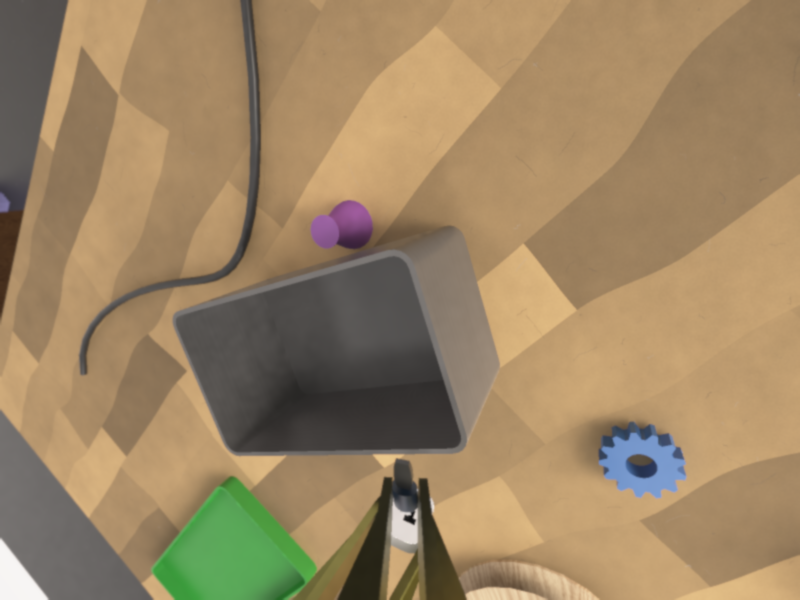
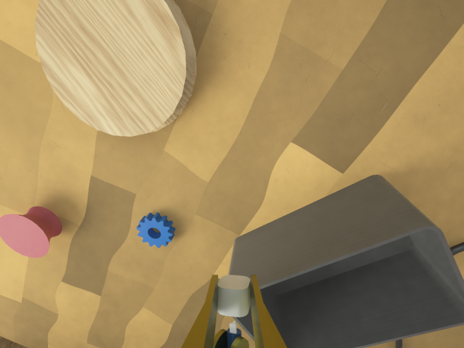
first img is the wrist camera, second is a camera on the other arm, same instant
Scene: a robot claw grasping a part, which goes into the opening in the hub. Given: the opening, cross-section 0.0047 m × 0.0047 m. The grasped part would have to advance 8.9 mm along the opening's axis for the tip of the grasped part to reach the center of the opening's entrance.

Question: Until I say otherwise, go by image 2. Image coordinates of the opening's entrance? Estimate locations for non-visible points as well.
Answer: (230, 307)

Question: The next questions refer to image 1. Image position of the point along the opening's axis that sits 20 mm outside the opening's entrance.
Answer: (411, 499)

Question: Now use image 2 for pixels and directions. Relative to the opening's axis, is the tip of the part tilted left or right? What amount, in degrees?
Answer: Left, 3°

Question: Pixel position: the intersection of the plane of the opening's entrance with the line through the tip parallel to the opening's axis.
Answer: (233, 308)

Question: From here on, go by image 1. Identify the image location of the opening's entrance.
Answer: (410, 516)

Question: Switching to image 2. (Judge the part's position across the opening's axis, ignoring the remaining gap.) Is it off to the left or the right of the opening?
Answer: right

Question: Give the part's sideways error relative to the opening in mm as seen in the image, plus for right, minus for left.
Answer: +1.8 mm

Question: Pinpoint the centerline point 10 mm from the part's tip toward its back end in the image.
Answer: (234, 338)

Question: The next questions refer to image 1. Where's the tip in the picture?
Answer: (406, 508)

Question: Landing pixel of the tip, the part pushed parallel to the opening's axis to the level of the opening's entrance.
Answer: (406, 515)

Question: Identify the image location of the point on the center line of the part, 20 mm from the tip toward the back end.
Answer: (404, 487)

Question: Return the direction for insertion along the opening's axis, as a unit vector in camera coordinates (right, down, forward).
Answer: [0.00, 0.69, 0.72]

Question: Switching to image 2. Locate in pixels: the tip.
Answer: (233, 322)

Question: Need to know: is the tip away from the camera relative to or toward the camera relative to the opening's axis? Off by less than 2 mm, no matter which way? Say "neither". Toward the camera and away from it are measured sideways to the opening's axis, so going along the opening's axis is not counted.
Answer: neither

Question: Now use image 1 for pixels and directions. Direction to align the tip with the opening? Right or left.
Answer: Right

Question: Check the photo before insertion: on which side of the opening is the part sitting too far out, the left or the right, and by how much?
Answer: The left, 1.9 mm
